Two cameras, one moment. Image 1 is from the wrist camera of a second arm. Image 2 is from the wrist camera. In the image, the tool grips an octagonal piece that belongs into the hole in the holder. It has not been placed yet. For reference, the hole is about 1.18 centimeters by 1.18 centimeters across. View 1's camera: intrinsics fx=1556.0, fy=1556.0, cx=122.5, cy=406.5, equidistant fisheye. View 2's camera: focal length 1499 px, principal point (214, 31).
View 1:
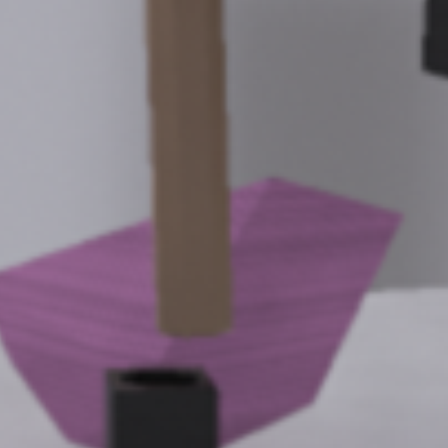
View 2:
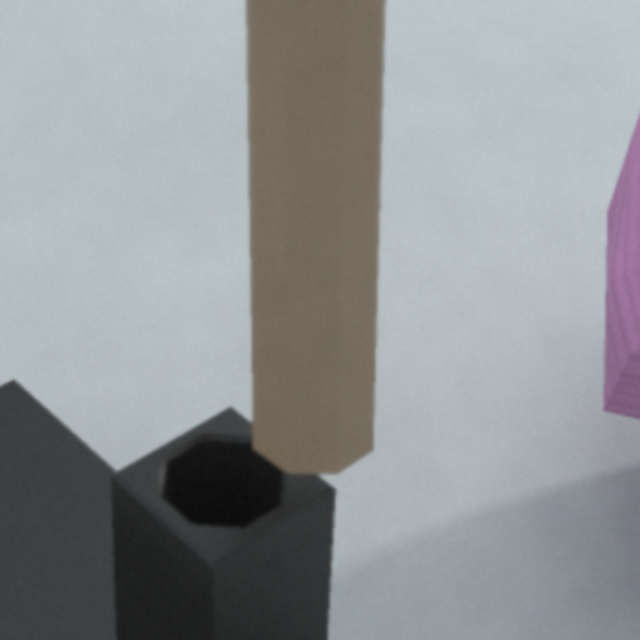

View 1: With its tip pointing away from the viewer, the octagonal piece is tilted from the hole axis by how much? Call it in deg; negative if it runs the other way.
0
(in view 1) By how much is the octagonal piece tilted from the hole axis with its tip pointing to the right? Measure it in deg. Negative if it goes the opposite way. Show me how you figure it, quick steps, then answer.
Tip at (194, 330)
30 mm back along its center line: (188, 139)
If it were straight, that would be at (197, 139)
The difference has a component of 9.6 px to the left
At about 6.53 px/mm, that's 9.6 / 6.53 = 1.5 mm
Its top leans asin(1.5 / 30) = 3° that way, so its tip points to the right
So: +3
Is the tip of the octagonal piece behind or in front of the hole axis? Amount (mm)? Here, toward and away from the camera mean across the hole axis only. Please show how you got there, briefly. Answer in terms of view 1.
View 1: tip at (194, 330), hole at (160, 377)
View 2: tip at (313, 436), hole at (222, 478)
Let g be the gap along the axis, d the offset away from view 1's camera, and s the offset to the right in view 1
s ≈ 5.1 mm
In view 1 it looks 7.4 mm out along the axis: 0.97 g + 0.23 d = 7.4
In view 2 it looks 8.7 mm across the axis (right is positive): 0.84 d + 0.55 s = 8.7
Solving: g = 6.0 mm, d = 7.0 mm
So: Behind, 7.0 mm
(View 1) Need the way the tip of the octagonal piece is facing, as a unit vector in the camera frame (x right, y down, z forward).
[0.04, 0.97, 0.25]
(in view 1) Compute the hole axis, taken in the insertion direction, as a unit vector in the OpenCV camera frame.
[-0.01, 0.97, 0.25]
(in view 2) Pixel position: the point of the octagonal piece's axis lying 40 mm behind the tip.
(315, 67)
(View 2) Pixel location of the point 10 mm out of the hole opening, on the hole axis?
(223, 400)
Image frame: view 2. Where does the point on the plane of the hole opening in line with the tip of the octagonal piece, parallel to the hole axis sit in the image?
(310, 482)
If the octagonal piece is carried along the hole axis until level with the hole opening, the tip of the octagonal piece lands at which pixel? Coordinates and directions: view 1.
(193, 367)
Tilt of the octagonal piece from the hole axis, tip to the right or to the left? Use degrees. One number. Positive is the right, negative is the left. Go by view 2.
+2
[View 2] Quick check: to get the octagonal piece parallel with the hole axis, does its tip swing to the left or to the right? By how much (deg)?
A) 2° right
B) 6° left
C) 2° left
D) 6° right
C
